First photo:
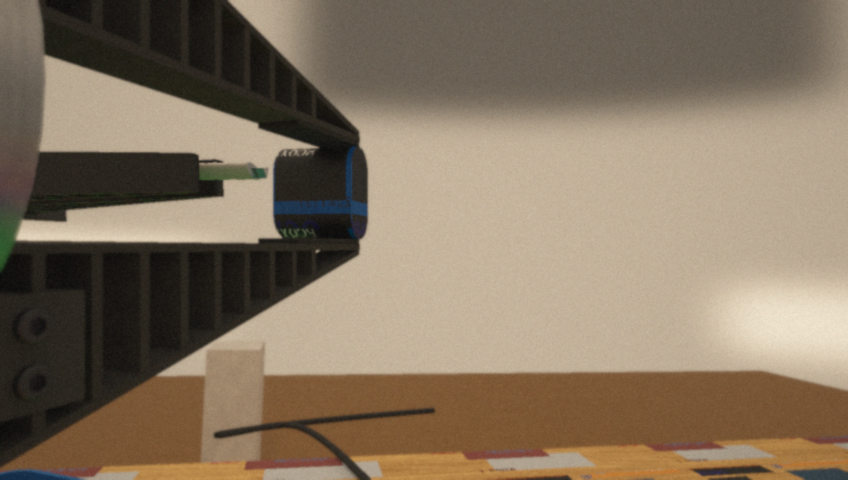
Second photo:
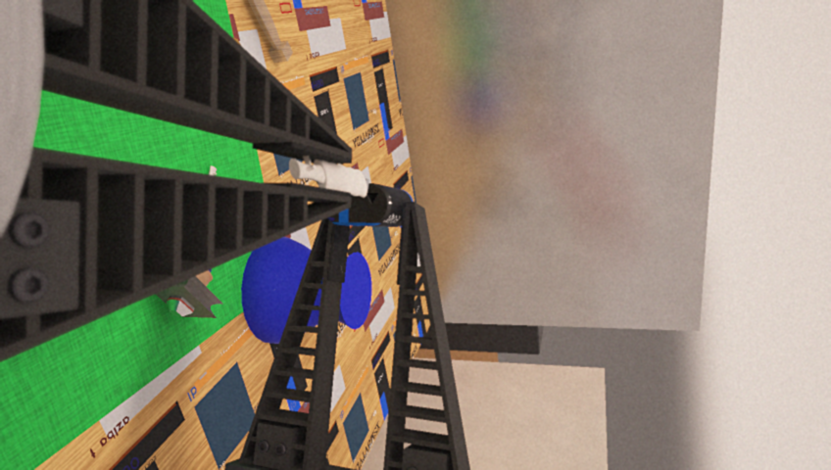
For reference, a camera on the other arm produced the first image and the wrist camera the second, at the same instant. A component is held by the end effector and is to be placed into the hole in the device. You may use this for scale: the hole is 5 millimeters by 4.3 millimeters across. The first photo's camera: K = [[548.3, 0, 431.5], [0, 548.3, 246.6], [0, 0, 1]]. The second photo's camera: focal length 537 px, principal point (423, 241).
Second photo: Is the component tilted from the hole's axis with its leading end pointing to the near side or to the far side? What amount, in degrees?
1° to the far side

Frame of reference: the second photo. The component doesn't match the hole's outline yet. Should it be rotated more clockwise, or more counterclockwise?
It should be rotated more clockwise.

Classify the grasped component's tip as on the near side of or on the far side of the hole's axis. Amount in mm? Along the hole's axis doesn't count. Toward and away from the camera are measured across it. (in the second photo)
1.2 mm to the near side
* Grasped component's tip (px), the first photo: (266, 171)
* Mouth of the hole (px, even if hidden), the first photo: (287, 174)
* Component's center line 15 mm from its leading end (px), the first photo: (227, 171)
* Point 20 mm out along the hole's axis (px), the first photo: (233, 175)
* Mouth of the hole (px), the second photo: (372, 196)
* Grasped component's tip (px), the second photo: (365, 184)
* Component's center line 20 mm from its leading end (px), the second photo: (340, 179)
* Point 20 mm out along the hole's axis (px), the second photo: (348, 192)
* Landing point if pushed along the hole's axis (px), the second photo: (376, 186)
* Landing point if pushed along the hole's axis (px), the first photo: (292, 170)
